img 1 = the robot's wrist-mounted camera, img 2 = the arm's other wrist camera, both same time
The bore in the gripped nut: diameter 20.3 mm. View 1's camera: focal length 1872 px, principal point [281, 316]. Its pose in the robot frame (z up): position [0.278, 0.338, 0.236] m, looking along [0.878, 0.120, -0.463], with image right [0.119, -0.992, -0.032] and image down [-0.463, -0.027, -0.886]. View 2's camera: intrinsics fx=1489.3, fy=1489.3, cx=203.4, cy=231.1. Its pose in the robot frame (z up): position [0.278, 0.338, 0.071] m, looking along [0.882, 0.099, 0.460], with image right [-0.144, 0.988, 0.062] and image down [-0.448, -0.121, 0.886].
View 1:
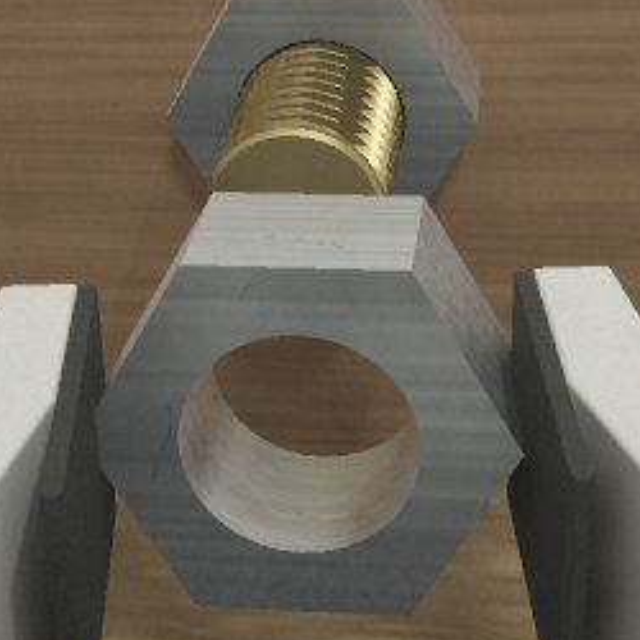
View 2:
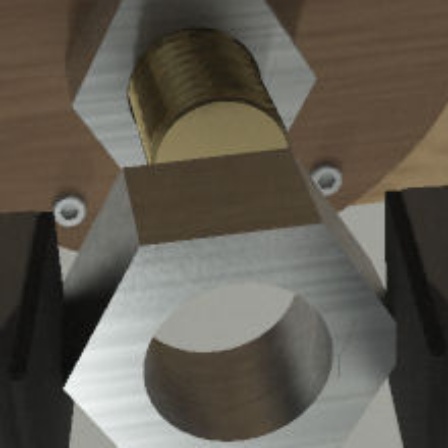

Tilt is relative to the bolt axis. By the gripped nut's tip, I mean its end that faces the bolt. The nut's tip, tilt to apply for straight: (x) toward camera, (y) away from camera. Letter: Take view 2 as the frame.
y
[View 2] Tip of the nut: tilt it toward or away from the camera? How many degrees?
Away, 4°
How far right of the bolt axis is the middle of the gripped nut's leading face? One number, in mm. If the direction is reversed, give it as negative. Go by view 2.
-5.7
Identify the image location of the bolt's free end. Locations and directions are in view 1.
[294, 215]
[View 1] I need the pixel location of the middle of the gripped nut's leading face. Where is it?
[320, 358]
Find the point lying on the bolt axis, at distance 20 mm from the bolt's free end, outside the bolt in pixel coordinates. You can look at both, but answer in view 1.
[270, 301]
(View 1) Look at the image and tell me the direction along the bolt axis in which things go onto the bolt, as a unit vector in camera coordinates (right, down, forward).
[0.12, -0.46, 0.88]
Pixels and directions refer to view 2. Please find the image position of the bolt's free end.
[222, 164]
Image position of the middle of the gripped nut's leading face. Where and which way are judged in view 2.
[213, 279]
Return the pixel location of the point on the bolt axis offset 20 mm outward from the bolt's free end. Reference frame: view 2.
[248, 232]
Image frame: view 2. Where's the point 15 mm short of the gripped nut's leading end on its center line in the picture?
[235, 354]
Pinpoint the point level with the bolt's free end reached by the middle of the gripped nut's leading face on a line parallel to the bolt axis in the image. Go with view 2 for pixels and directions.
[178, 169]
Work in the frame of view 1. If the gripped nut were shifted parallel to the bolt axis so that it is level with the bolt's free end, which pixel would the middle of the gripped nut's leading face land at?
[350, 217]
